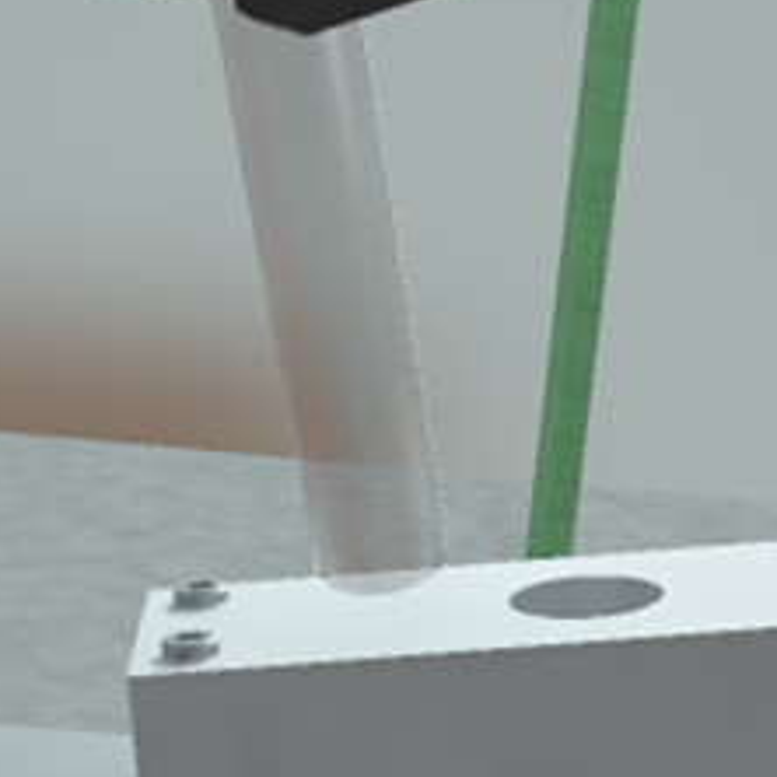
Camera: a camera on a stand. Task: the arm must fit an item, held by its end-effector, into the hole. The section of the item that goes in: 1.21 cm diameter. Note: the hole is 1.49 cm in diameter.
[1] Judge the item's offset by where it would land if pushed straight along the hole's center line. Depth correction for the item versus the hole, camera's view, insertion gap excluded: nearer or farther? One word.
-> farther
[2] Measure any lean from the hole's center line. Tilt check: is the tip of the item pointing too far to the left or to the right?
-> right
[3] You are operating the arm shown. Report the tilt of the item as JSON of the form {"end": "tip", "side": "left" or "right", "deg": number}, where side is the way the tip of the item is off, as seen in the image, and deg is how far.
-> {"end": "tip", "side": "right", "deg": 4}
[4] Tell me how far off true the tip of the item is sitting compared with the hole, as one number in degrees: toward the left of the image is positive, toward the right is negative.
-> -4°
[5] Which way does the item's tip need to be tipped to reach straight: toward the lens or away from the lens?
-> Toward the lens, by 11°.
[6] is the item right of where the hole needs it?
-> no
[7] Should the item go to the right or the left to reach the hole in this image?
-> The right
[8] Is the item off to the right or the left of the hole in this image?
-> The left
